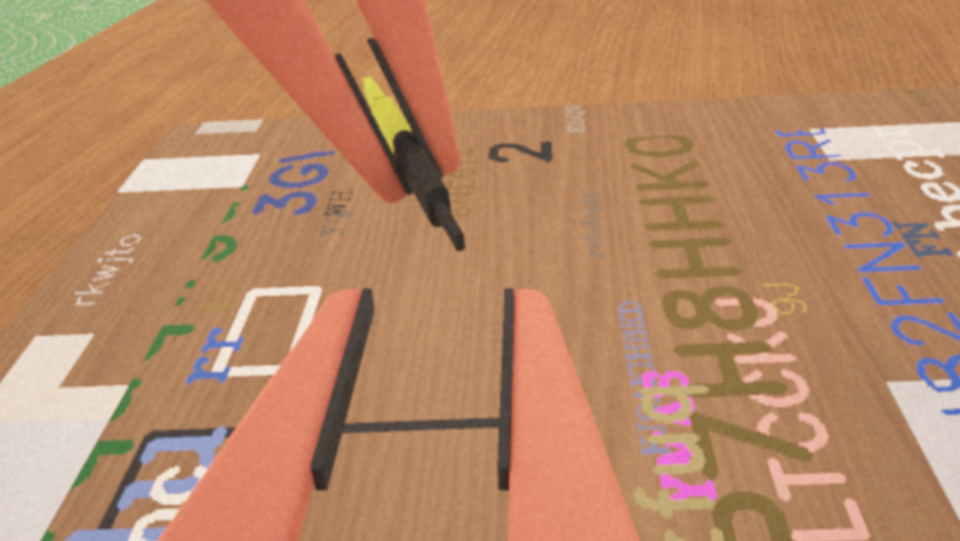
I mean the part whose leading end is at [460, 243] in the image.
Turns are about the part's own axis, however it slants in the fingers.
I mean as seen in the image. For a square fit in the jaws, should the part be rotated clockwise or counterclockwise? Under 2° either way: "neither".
Counterclockwise
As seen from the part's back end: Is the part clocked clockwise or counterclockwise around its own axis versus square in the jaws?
Counterclockwise
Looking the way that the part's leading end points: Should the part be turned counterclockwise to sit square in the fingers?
No
